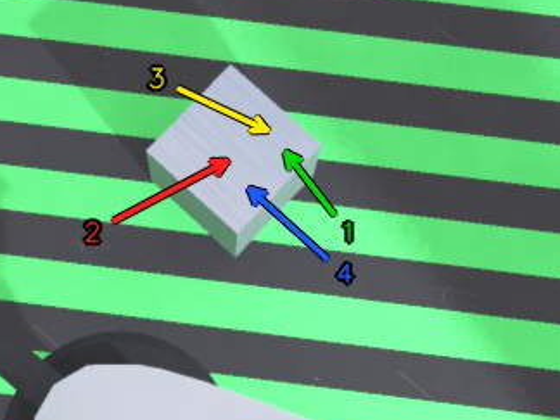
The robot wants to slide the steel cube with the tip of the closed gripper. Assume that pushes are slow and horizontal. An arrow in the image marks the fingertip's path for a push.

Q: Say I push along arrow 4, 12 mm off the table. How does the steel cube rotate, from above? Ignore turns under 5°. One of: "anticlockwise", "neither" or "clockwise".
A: neither
